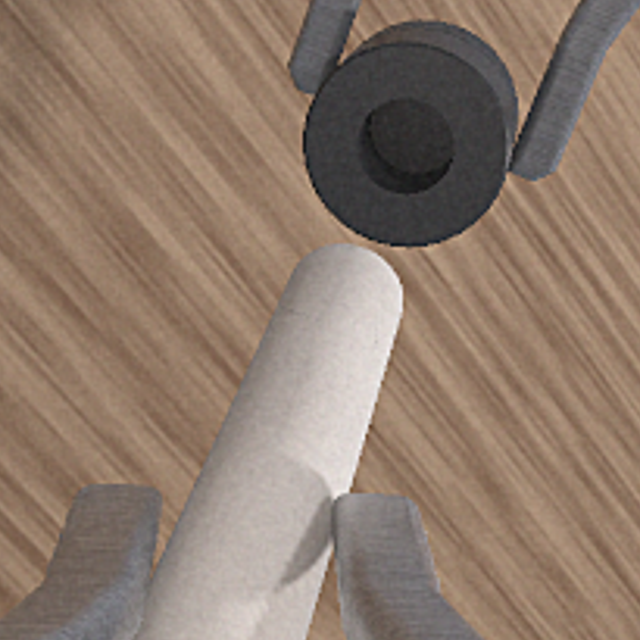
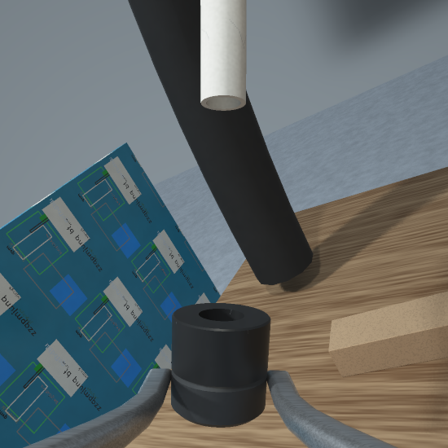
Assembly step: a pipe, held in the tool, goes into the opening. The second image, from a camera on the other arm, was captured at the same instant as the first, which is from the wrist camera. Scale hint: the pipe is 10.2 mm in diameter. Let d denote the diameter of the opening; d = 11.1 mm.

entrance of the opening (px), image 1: (405, 146)
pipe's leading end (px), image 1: (344, 298)
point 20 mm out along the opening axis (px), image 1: (385, 182)
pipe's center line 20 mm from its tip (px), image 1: (304, 404)
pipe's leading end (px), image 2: (223, 103)
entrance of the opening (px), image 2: (221, 314)
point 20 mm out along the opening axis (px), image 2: (224, 231)
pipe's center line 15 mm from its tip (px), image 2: (223, 34)
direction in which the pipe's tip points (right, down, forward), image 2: [0.00, 1.00, 0.08]
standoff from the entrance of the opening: 0.048 m
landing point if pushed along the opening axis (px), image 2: (216, 309)
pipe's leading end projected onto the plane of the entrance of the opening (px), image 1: (403, 184)

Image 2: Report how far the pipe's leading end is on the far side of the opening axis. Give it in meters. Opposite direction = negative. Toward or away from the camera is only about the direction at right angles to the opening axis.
+0.004

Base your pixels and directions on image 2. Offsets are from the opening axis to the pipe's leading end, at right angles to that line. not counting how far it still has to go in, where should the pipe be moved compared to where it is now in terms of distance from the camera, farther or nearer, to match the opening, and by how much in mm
nearer, 4 mm

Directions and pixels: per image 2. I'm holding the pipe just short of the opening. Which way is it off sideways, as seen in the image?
Left.

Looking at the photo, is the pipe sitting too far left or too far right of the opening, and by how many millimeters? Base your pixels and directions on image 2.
Too far left, 1 mm

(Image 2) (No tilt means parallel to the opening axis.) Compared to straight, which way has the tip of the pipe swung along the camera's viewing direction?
Toward the camera

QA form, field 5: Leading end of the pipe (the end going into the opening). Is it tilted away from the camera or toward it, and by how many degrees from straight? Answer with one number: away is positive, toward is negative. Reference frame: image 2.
-8°

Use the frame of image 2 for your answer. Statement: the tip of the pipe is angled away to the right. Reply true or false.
true

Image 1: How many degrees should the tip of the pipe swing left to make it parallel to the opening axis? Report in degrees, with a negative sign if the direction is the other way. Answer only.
+1
